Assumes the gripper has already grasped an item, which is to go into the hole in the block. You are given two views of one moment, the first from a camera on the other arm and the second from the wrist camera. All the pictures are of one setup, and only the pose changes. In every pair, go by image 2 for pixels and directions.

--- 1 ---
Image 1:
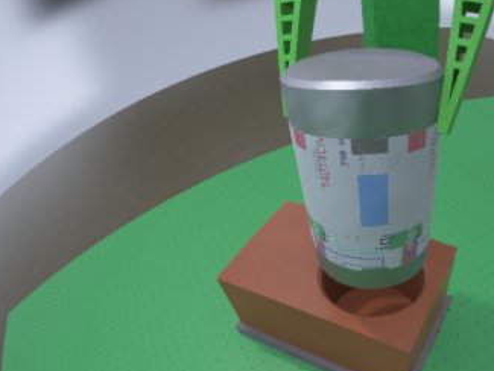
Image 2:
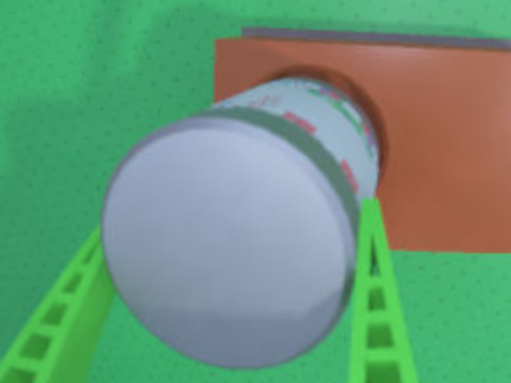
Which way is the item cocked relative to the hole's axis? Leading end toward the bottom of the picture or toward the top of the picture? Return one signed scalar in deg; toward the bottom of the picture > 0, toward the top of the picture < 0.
0
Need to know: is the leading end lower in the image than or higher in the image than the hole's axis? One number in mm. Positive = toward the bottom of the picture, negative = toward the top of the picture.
0
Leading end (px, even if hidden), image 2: [299, 157]
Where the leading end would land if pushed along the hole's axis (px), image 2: [307, 147]

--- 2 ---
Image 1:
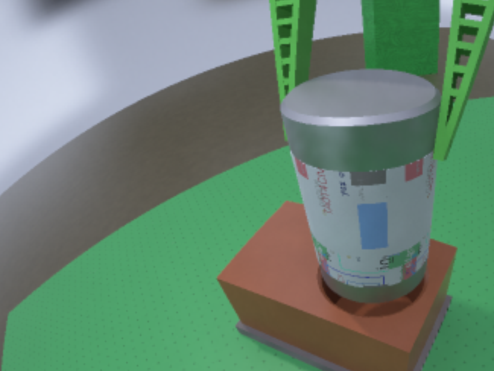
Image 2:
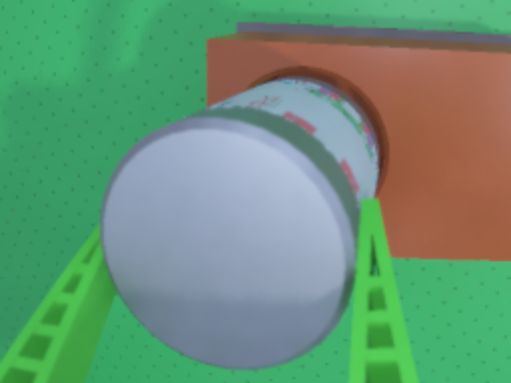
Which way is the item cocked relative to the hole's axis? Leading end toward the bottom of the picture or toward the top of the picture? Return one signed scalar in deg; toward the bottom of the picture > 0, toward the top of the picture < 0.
2
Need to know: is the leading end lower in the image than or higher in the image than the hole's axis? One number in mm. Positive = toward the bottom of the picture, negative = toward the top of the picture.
0
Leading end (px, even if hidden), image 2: [299, 157]
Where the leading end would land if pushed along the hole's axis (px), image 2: [303, 152]

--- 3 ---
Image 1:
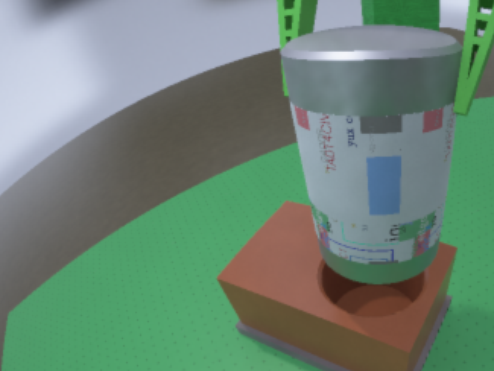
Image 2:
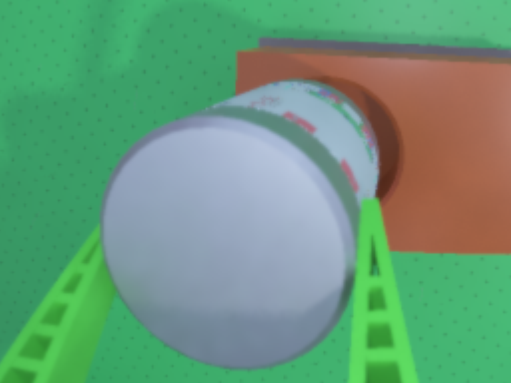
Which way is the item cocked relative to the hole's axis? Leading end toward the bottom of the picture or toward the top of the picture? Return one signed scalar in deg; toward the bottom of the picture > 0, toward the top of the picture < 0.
1
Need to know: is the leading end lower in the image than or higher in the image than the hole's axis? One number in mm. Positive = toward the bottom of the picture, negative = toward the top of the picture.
-4
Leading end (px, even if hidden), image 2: [299, 159]
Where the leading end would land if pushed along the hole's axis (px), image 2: [312, 143]
